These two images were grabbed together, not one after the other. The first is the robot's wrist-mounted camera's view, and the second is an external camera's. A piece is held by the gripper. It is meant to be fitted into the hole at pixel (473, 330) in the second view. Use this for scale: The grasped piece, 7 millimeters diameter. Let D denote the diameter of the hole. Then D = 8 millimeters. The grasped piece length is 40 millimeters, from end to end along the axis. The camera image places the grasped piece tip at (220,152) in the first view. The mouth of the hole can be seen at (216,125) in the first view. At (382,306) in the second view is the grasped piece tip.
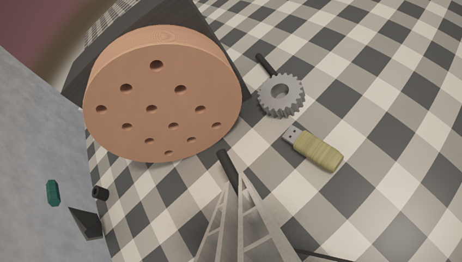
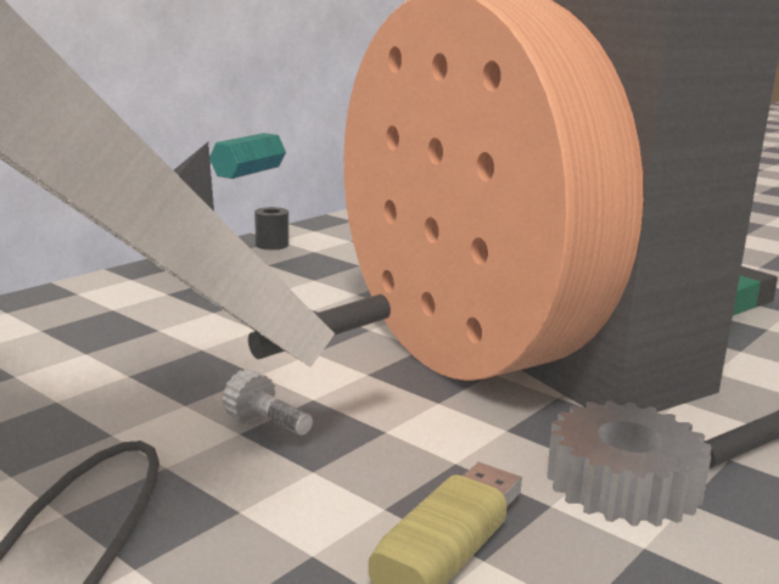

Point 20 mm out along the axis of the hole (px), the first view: (223,145)
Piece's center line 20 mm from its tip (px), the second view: (321,325)
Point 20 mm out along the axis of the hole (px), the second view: (417,342)
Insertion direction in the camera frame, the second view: [0.85, -0.15, 0.50]
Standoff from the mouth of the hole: 3.26 cm
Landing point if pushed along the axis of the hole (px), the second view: (479,288)
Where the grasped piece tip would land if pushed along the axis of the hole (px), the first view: (209,116)
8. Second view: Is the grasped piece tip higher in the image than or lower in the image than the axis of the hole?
Higher
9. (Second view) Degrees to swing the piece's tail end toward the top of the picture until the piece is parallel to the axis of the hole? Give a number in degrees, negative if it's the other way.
6
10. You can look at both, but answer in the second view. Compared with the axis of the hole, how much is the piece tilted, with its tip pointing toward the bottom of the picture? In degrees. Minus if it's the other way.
-6
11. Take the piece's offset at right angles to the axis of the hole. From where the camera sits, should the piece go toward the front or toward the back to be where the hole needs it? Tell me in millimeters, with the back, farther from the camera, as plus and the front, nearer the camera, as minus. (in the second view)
+6.9 mm
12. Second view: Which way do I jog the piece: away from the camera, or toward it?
away
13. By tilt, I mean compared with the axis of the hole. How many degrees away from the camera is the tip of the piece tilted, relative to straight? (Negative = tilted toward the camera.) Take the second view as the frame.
6°
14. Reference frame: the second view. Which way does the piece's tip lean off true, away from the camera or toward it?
Away
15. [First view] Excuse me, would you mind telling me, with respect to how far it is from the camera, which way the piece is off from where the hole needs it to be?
Too near the camera
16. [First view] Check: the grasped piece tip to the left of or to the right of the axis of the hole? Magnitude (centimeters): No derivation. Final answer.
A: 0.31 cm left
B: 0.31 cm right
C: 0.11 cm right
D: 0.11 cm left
A
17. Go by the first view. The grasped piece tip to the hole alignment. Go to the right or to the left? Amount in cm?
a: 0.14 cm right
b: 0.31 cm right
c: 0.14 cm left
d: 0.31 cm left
b
